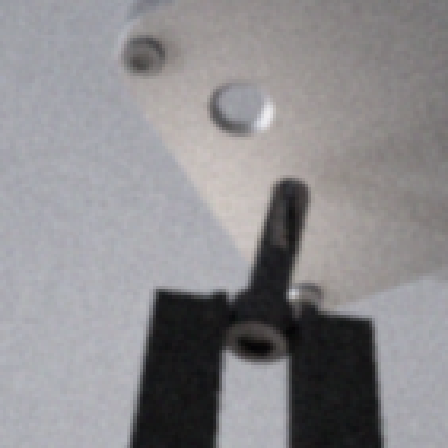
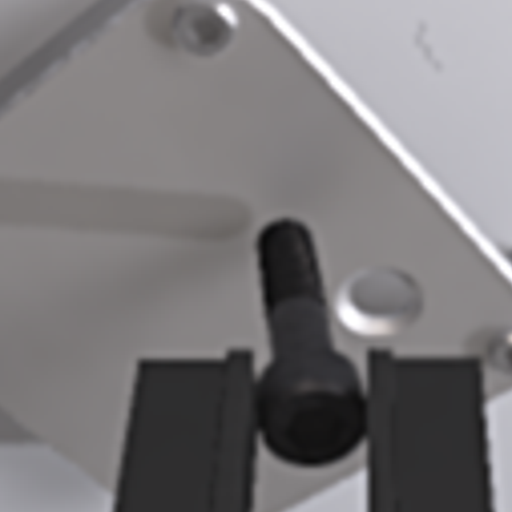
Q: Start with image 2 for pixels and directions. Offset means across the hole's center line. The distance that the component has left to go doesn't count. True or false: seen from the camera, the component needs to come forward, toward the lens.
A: False

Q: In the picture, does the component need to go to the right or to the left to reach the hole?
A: It needs to go to the right.

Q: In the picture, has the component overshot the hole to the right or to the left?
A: It has overshot to the left.

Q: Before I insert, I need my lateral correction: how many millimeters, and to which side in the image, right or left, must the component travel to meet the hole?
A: 10.1 mm, right

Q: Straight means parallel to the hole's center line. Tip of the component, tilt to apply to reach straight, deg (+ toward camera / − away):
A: 7°

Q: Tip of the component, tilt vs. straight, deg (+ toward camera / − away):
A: -7°

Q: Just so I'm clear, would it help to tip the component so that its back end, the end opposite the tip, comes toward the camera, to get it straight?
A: No

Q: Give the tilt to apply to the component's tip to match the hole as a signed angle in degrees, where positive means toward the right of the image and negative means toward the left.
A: +7°

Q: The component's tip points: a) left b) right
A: a

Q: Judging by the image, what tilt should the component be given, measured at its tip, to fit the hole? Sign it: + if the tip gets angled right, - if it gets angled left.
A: 7°
